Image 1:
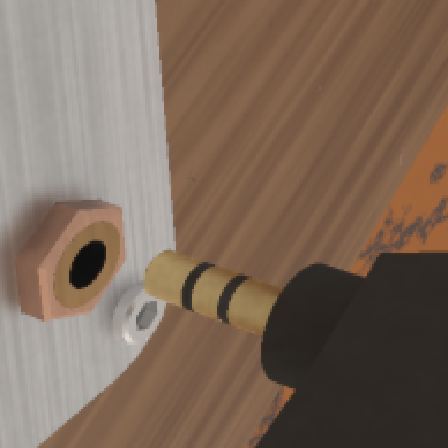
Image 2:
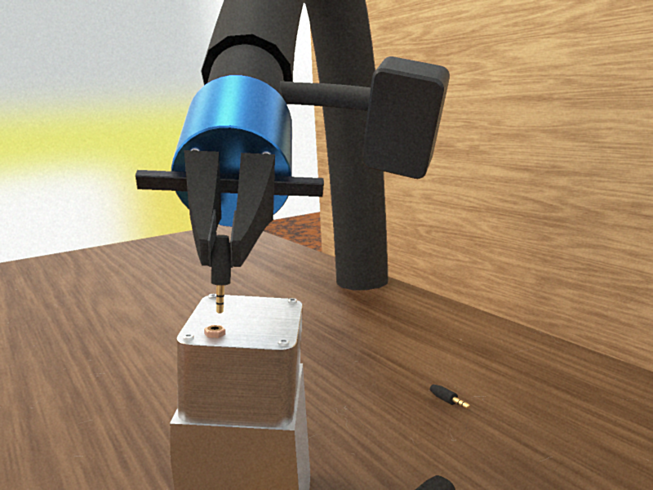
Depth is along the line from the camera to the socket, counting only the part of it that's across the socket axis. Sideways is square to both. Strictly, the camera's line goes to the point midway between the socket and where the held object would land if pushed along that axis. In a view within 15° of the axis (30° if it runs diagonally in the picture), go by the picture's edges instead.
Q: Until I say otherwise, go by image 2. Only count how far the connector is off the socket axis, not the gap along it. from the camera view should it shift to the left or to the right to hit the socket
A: to the left
